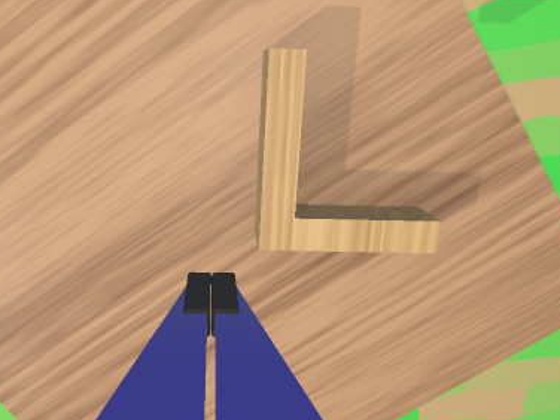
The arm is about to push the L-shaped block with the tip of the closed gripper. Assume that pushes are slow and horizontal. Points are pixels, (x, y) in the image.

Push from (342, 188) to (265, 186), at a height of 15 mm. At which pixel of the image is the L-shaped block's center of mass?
(313, 184)

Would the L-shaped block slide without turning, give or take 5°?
Yes
